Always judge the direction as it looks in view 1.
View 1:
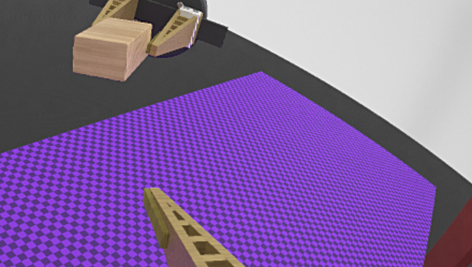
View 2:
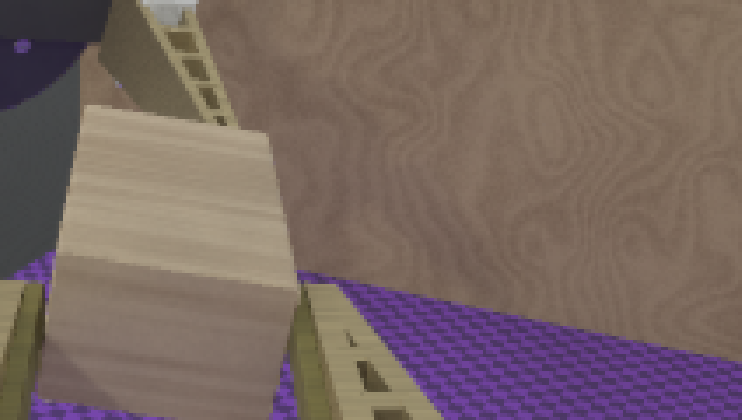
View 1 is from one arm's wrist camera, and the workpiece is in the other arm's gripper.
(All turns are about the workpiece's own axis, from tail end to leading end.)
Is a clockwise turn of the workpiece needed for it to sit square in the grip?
yes

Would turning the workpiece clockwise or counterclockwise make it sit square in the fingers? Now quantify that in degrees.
9.2 degrees clockwise
